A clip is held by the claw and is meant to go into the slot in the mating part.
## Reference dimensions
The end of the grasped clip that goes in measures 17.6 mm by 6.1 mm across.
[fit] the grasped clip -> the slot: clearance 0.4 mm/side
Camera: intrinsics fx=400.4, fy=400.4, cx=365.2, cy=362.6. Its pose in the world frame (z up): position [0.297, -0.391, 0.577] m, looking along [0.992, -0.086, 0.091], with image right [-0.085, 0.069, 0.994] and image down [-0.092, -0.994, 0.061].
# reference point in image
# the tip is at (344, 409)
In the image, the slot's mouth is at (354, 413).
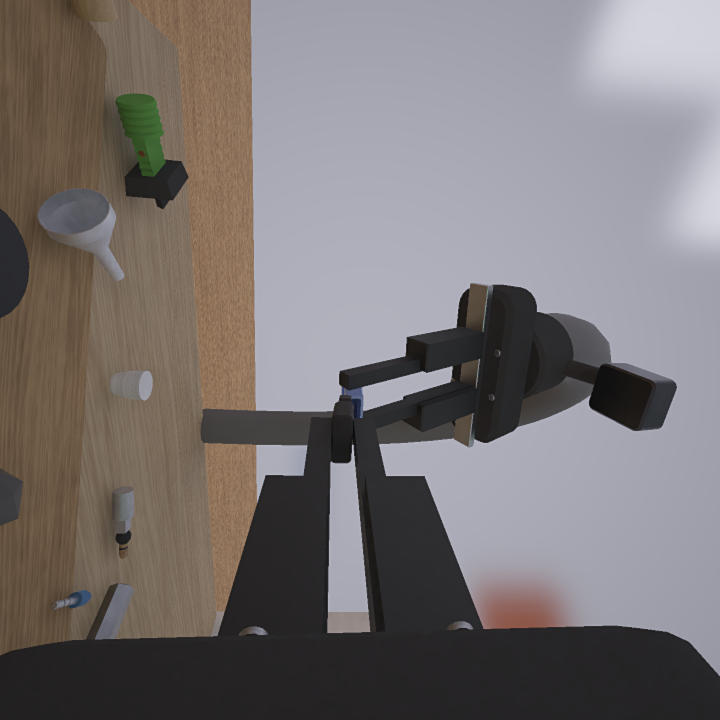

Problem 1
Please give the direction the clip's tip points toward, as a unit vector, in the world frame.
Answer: [0.99, 0.10, 0.06]

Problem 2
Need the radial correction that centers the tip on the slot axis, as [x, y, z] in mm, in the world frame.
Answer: [1.9, -7.8, 6.4]

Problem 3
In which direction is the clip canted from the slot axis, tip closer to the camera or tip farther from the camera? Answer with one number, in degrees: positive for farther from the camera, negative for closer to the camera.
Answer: 8

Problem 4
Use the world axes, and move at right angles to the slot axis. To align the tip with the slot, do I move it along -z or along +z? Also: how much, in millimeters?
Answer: 6.4 mm +z

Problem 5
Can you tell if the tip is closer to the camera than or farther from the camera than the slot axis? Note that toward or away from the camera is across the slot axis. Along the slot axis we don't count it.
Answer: Closer

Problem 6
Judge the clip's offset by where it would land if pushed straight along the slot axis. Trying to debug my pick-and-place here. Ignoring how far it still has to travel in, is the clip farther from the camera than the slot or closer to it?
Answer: Closer

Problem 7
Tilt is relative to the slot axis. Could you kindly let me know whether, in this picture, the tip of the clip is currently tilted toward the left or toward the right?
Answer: The tip is tilted toward the right.

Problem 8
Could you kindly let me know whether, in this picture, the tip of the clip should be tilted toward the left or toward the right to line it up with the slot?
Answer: The tip should be tilted toward the left.
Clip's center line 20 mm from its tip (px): (343, 422)
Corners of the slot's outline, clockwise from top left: (348, 398), (361, 398), (359, 428), (347, 428)
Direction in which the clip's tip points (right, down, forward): [-0.02, -0.19, 0.98]
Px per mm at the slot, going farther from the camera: 1.6
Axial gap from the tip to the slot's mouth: 12.8 mm
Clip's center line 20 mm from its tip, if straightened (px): (347, 427)
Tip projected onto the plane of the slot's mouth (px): (343, 400)
